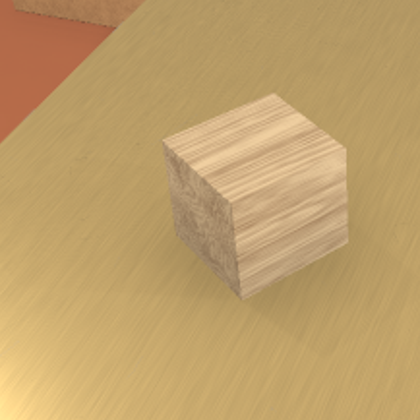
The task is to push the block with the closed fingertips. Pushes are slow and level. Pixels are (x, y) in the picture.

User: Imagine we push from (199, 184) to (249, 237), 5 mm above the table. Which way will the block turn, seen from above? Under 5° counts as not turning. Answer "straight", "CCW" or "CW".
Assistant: CCW
